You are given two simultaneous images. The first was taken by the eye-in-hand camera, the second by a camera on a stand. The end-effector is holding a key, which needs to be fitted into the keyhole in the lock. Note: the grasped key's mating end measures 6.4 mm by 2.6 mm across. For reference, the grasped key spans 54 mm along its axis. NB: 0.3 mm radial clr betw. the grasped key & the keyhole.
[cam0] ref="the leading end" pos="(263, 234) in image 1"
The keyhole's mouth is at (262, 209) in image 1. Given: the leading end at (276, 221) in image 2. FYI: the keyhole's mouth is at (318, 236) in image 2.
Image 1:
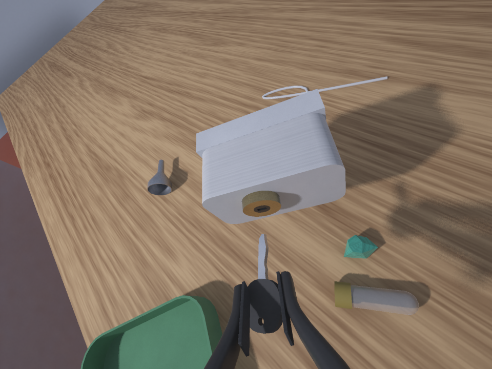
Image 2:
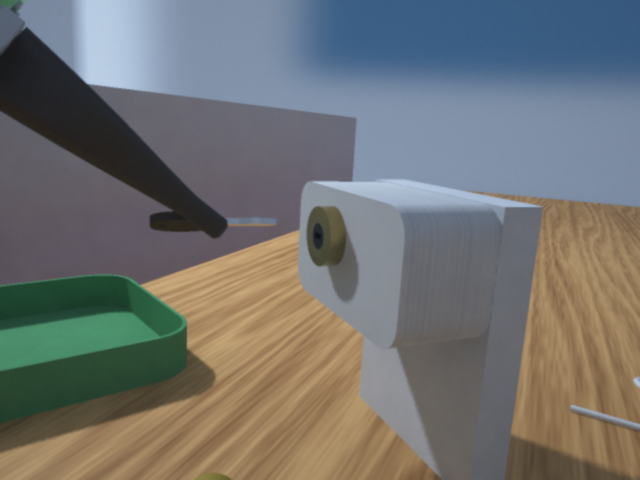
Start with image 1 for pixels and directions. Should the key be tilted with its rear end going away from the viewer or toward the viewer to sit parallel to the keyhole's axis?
toward
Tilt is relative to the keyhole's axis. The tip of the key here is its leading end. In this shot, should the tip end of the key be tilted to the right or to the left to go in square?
It should be tilted to the left.
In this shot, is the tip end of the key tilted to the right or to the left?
It's tilted to the right.
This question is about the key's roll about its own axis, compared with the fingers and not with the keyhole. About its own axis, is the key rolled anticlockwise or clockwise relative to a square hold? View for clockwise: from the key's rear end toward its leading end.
anticlockwise
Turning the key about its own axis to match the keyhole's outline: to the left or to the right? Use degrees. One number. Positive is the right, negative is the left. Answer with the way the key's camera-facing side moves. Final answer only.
22
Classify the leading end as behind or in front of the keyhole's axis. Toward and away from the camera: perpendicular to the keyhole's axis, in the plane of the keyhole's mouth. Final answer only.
in front
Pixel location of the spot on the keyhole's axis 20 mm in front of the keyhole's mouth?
(265, 235)
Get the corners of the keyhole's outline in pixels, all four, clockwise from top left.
(256, 209), (265, 207), (267, 208), (258, 210)
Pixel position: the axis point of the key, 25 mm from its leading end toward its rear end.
(263, 275)
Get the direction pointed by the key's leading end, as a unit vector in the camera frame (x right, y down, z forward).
[0.04, -0.89, 0.45]
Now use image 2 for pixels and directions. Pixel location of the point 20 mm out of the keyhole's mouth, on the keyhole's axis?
(277, 237)
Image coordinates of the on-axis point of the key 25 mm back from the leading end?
(219, 221)
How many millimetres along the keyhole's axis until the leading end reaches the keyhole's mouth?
21.3 mm
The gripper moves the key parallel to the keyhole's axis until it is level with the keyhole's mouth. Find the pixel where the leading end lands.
(319, 220)
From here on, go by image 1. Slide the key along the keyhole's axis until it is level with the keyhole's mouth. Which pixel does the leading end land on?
(259, 205)
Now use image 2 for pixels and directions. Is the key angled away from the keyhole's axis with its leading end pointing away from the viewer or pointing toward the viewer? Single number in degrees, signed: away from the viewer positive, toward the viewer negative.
-9
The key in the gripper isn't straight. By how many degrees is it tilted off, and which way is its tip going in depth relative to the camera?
9°, tip toward the camera
